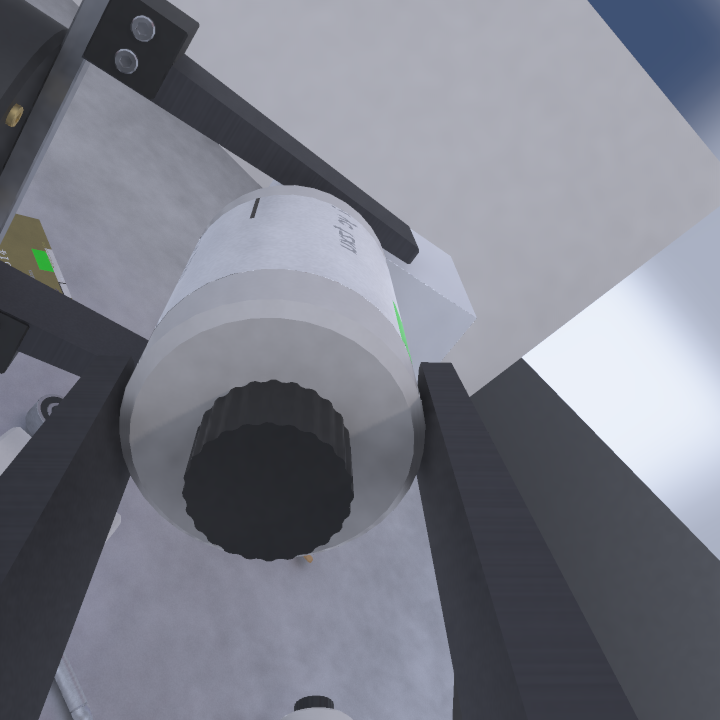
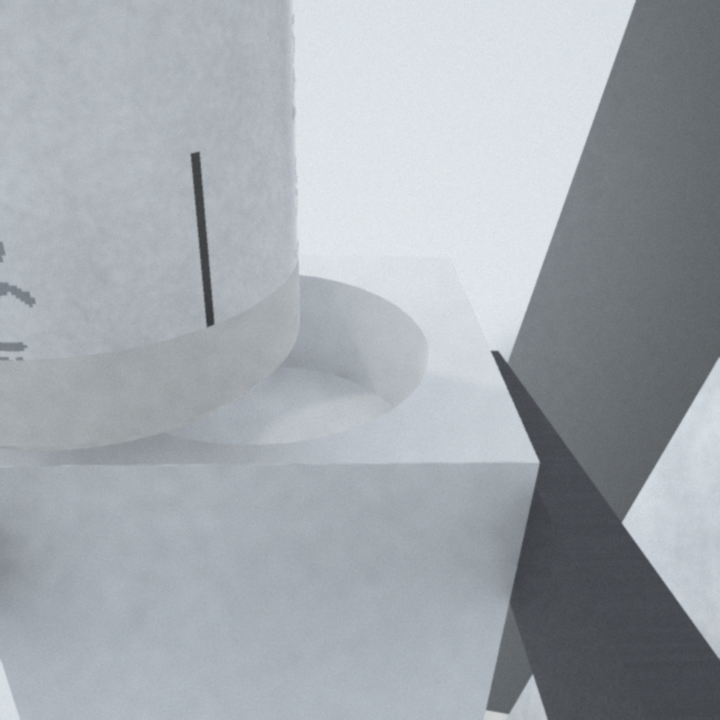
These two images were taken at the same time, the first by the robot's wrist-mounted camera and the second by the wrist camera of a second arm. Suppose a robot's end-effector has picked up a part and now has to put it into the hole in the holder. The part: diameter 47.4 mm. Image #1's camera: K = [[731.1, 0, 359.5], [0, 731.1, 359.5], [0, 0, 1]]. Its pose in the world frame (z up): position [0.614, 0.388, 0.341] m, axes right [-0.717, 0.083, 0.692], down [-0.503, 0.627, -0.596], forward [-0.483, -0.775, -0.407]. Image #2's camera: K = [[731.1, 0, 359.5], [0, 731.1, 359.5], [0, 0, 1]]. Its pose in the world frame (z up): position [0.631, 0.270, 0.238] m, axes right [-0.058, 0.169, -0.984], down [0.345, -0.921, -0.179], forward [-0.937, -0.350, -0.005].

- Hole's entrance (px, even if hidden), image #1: (303, 350)
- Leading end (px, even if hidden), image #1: (290, 280)
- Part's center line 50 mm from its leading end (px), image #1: (281, 374)
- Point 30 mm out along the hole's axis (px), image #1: (298, 407)
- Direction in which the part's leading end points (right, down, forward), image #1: [-0.05, -0.44, 0.89]
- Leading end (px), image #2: (102, 340)
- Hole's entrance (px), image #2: (261, 342)
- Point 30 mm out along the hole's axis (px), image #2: (256, 133)
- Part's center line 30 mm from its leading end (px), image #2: (56, 76)
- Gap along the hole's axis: 8.7 mm
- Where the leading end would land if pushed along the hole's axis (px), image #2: (111, 400)
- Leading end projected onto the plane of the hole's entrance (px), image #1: (292, 268)
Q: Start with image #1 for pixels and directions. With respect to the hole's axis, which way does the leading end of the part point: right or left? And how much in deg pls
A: Left, 1°
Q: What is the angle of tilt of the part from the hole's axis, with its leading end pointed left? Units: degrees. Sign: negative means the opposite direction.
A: 1
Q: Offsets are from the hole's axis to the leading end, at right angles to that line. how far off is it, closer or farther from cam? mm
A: closer, 22.9 mm
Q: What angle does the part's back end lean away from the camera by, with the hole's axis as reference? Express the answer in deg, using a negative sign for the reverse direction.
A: -1
